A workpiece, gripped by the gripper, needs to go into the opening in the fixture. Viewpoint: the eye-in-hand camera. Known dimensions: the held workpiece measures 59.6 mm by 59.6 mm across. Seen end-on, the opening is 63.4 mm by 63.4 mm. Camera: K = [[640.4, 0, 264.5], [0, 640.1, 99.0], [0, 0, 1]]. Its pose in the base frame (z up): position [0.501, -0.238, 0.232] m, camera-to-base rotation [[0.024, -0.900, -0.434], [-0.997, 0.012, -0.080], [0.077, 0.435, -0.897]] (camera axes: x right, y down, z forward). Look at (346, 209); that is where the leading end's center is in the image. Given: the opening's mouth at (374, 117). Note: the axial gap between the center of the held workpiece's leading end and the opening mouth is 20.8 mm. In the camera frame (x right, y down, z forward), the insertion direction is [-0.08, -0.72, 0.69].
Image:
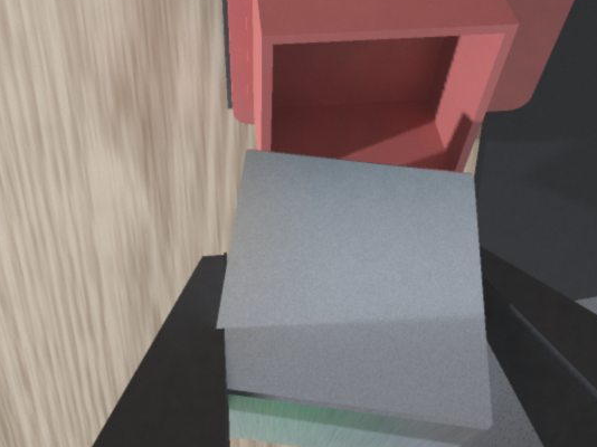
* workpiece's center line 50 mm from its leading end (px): (336, 386)
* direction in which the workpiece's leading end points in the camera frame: [0.12, -0.80, 0.58]
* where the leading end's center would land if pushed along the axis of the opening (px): (335, 156)
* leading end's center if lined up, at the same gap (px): (389, 172)

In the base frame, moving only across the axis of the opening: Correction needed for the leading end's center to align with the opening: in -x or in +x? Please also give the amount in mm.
+x, 17.0 mm

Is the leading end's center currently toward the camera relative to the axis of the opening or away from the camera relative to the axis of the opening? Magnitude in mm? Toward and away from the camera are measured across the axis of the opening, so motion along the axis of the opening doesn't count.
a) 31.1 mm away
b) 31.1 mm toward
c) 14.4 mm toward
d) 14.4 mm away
d

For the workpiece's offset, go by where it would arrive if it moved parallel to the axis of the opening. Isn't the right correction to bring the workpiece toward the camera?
Yes

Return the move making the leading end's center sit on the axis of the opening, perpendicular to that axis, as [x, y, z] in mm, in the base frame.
[17.0, -9.7, 6.1]

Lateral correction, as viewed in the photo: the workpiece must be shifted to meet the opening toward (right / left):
Right

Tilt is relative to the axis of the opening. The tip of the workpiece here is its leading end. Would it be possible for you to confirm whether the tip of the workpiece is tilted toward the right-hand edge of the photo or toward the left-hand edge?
It is tilted toward the right-hand edge.

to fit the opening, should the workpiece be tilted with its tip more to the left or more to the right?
left

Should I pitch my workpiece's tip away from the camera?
Yes.

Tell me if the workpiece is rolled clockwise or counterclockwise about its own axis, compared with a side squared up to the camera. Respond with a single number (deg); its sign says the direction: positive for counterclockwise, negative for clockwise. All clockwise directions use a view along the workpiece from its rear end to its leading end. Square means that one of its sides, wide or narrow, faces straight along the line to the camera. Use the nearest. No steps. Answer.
-4.7
